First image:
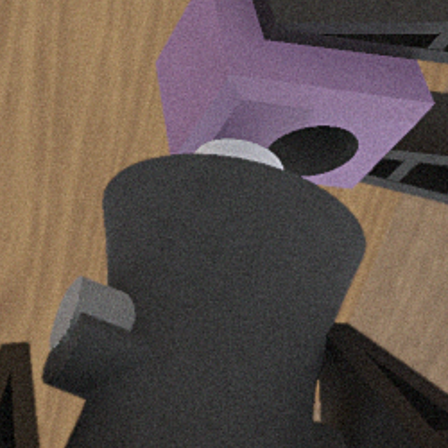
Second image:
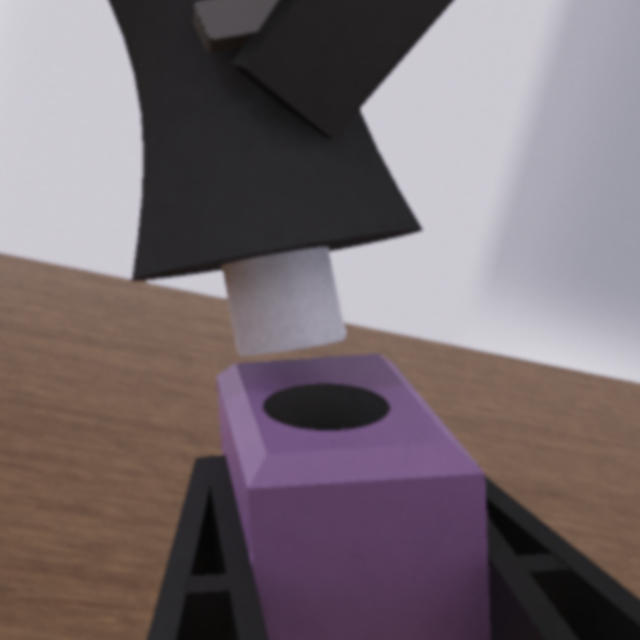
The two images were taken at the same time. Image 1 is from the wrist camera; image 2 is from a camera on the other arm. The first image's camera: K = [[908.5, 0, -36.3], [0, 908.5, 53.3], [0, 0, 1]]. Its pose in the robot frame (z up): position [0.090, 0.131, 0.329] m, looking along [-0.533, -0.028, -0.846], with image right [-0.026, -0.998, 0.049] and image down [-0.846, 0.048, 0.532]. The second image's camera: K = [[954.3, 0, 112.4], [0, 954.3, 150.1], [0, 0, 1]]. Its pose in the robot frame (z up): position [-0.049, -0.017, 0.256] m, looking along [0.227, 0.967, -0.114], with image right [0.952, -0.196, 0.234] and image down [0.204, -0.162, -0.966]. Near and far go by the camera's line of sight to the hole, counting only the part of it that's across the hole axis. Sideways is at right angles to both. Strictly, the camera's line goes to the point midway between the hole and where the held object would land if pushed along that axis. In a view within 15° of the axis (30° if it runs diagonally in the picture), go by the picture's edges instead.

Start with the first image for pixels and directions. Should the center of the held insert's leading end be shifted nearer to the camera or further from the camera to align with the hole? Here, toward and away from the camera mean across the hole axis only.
further
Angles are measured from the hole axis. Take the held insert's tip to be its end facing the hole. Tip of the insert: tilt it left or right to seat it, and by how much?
Left by 17°
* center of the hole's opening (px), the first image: [311, 152]
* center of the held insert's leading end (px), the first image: [237, 164]
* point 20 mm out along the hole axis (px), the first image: [344, 273]
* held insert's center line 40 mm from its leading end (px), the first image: [194, 430]
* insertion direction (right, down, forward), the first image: [0.02, -0.76, 0.65]
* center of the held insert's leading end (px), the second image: [292, 347]
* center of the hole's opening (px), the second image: [325, 405]
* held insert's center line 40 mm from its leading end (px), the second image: [231, 35]
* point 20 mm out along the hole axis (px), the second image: [316, 226]
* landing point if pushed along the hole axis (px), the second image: [293, 370]
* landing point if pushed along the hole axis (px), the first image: [234, 148]
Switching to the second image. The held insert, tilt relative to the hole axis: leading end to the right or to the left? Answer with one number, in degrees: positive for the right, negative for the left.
8
